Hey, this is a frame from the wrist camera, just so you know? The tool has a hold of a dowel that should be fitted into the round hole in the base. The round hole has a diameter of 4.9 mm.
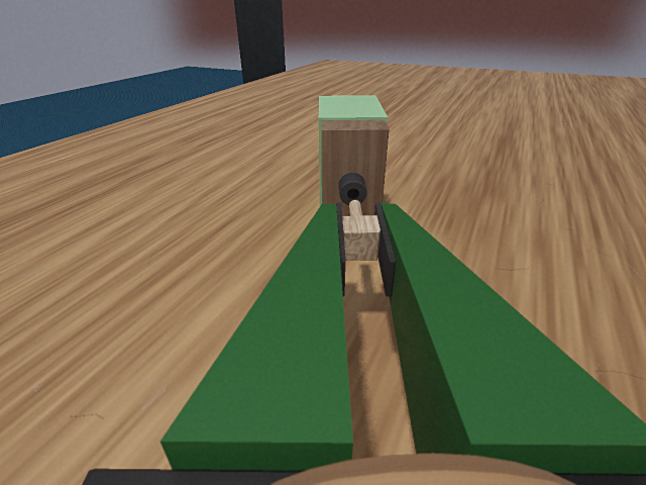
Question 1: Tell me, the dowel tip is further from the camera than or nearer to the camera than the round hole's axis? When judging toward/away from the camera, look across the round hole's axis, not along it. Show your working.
Tip at (354, 205), round hole at (353, 194)
Gap along the axis ≈ 4.2 mm
Pushed straight in, it lands at (354, 200)
Its miss has a component of 6.3 px further from the camera
Scale that way ≈ 2.24 px/mm
Offset = 6.3 / 2.24 = 2.8 mm
Answer: further

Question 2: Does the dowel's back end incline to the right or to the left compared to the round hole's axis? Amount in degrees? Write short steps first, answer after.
Tip at (354, 205)
20 mm back along its center line: (358, 232)
If it were straight, that would be at (359, 232)
The difference has a component of 0.4 px to the left
At about 2.9 px/mm, that's 0.4 / 2.9 = 0.1 mm
Its back end leans asin(0.1 / 20) = 0° that way
Answer: 0°

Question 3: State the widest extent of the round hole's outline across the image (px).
12 px

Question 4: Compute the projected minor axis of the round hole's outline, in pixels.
11 px

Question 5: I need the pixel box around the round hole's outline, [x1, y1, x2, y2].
[347, 188, 359, 199]

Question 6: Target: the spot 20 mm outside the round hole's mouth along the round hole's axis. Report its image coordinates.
(357, 219)

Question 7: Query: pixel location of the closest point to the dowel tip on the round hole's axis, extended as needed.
(354, 198)
